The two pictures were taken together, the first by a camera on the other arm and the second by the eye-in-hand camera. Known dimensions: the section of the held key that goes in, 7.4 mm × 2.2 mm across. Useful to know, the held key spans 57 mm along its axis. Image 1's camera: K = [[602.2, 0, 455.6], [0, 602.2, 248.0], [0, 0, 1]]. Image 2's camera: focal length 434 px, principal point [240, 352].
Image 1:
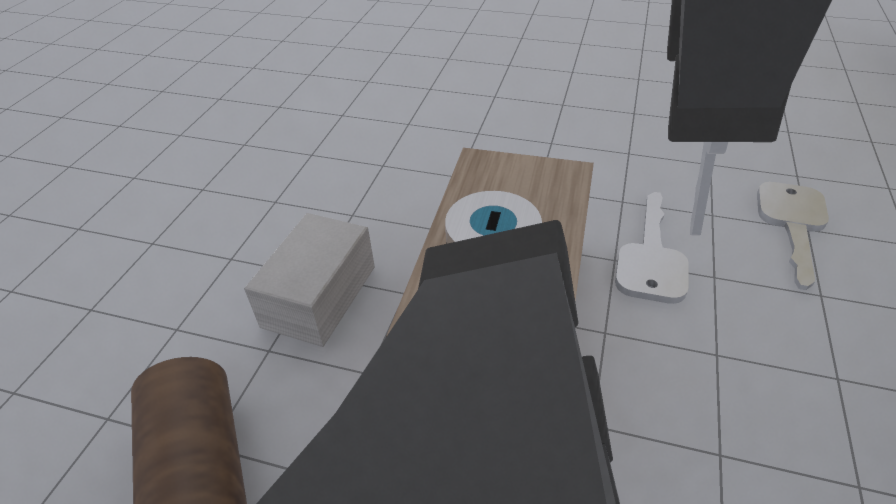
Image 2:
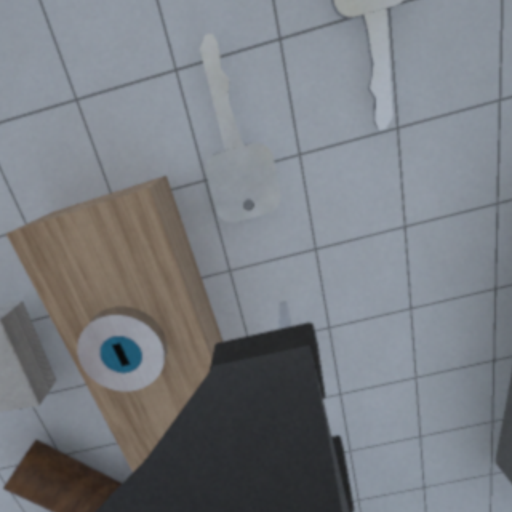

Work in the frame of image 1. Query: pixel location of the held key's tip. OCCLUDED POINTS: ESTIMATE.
[694, 232]
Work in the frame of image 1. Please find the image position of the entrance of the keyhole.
[493, 220]
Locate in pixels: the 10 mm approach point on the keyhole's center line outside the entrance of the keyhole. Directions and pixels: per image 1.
[494, 192]
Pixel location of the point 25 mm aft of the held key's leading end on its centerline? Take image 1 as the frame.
[707, 158]
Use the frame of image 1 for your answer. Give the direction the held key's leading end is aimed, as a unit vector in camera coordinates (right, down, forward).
[0.16, 0.67, 0.72]
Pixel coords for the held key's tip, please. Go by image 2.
[284, 304]
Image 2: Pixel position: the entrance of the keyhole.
[121, 354]
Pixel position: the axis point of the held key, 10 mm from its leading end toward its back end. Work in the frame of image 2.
[284, 321]
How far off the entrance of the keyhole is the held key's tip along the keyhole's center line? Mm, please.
3.2 mm
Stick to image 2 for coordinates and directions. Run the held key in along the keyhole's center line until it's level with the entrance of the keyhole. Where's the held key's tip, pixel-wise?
[283, 300]
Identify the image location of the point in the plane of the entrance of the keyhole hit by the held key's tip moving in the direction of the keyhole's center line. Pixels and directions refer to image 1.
[691, 241]
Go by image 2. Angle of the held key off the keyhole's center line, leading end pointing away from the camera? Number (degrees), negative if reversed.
-7
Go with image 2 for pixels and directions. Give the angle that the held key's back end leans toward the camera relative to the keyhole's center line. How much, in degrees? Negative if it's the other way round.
-7
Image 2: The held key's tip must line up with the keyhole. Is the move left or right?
Left
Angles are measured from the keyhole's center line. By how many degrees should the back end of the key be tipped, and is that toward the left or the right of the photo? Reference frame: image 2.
4°, toward the right.
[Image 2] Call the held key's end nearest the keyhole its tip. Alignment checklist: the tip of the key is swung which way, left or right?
right
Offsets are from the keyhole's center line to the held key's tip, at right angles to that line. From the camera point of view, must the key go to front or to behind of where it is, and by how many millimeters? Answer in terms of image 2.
To behind, 26.1 mm
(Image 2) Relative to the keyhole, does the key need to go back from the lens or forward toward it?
Back from the lens, 26.1 mm.
